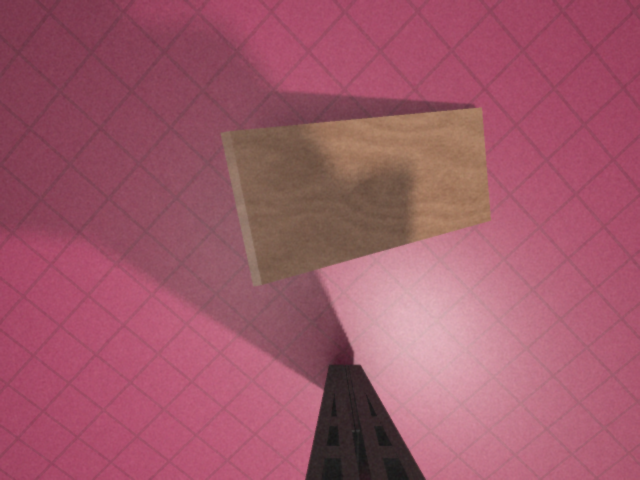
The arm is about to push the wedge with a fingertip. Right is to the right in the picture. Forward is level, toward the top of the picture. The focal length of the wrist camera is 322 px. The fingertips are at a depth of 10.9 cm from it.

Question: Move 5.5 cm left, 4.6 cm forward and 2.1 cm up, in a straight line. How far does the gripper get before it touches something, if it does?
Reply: All the way

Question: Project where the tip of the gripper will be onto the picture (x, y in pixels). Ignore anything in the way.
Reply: (132, 269)

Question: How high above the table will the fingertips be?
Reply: 2.6 cm

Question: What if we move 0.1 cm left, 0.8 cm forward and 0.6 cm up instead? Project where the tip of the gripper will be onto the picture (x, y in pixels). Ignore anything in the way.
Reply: (342, 373)
